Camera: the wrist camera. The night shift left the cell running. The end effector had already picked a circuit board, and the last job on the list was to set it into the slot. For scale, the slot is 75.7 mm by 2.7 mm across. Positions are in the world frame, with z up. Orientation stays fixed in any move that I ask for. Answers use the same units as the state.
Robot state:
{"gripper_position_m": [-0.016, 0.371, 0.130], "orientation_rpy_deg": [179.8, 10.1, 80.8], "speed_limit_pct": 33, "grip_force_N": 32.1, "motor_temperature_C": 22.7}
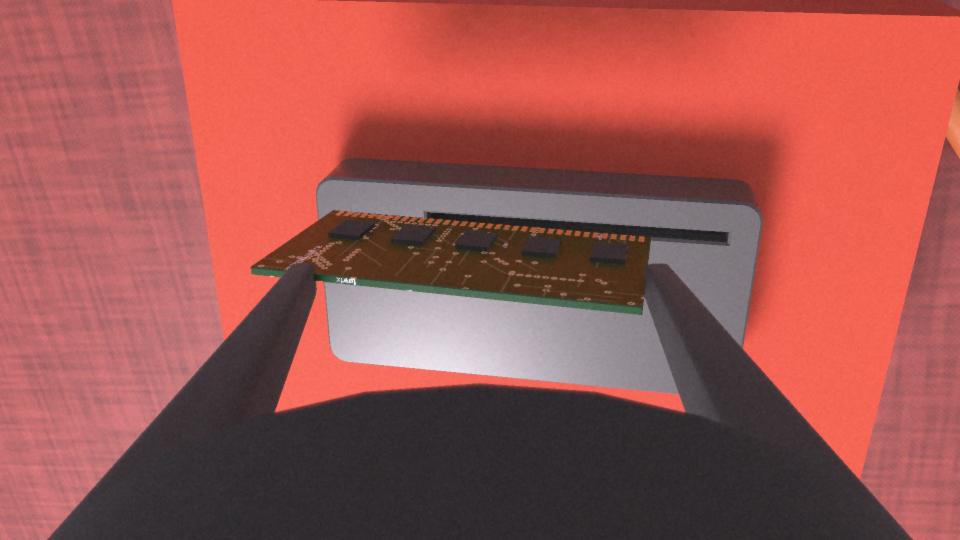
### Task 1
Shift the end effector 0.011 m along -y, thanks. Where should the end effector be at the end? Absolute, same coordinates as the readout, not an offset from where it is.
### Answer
[-0.016, 0.360, 0.130]
